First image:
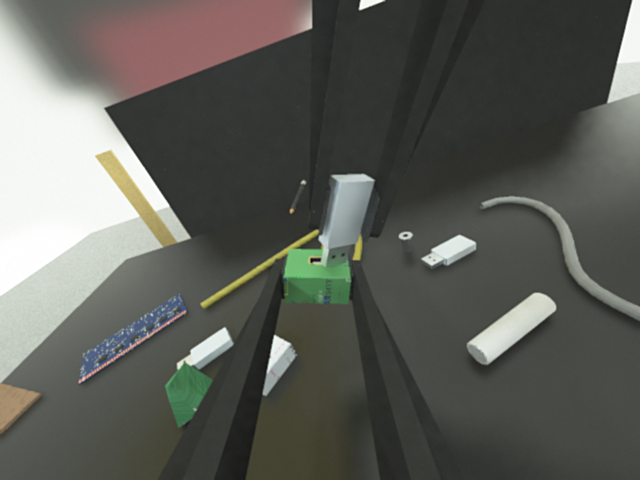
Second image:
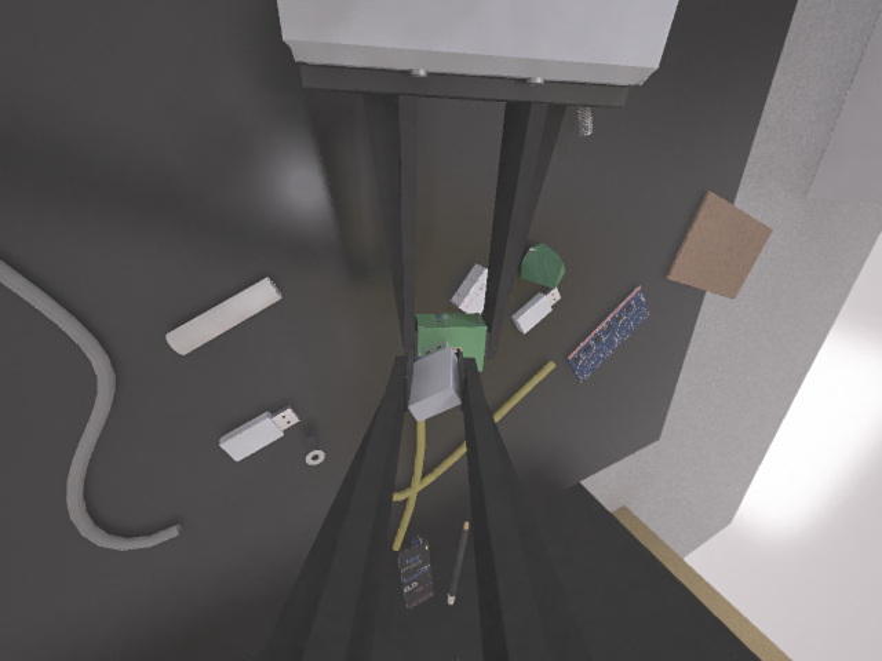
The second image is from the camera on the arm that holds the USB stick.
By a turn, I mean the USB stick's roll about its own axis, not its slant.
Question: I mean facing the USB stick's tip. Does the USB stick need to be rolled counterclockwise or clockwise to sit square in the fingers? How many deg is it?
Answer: Counterclockwise, 29 degrees
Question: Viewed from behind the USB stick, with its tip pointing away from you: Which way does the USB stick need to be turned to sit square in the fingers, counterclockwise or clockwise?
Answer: Clockwise
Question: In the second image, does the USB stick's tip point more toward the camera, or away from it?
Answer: Away
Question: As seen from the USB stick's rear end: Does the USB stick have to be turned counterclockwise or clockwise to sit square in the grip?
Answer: Clockwise
